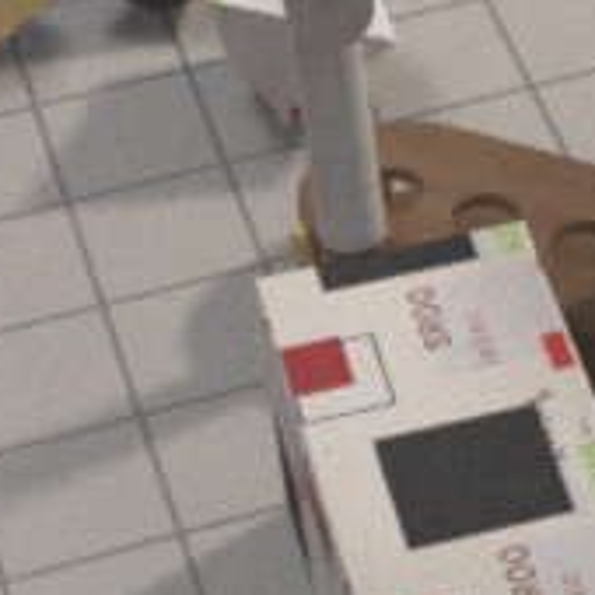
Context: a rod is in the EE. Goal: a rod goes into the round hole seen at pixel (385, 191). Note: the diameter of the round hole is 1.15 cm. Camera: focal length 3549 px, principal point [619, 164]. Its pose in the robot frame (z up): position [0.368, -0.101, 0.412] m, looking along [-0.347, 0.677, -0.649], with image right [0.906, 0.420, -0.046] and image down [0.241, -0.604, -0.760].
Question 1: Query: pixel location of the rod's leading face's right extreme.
[385, 228]

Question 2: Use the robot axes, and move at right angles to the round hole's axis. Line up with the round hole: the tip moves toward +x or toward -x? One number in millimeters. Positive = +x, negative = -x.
-0.6

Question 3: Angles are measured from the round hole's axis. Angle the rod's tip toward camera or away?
away

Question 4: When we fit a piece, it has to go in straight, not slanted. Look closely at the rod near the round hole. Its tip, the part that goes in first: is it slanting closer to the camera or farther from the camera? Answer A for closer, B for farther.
A

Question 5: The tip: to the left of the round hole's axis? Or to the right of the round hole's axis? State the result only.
left

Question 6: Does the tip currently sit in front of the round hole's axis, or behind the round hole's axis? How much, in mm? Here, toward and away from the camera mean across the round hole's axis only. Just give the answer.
11.1 mm in front

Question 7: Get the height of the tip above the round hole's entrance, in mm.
1.2

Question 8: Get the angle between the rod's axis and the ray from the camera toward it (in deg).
57

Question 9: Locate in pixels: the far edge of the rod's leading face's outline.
[350, 215]

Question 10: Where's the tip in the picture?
[352, 233]

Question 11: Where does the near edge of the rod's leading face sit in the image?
[354, 251]

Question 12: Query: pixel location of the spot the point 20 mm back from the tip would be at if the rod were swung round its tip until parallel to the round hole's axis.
[341, 142]

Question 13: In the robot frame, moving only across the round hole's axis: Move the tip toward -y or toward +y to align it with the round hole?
+y

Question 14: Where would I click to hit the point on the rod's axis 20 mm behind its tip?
[338, 132]

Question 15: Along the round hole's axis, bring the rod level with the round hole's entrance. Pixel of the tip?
[353, 238]

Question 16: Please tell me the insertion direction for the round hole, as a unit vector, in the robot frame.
[0.00, 0.00, -1.00]

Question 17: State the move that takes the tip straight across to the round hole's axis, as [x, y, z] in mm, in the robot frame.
[-0.6, 12.8, 0.0]

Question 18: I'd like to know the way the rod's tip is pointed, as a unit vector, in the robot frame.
[0.09, -0.11, -0.99]

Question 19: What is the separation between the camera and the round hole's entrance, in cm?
60.6 cm

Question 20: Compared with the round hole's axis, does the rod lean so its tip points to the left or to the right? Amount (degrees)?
1° right
